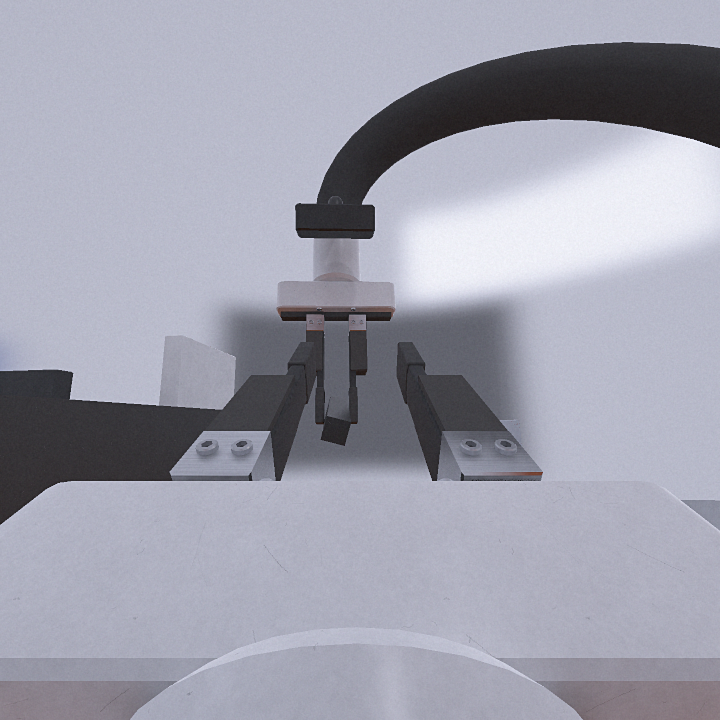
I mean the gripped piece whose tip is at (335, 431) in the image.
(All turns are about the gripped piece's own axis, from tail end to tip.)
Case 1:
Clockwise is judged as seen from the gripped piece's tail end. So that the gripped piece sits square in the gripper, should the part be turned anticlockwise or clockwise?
clockwise
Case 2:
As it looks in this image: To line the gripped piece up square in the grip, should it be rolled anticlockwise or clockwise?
anticlockwise
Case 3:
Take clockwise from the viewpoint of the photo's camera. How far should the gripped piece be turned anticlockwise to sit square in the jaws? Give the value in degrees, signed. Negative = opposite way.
+16
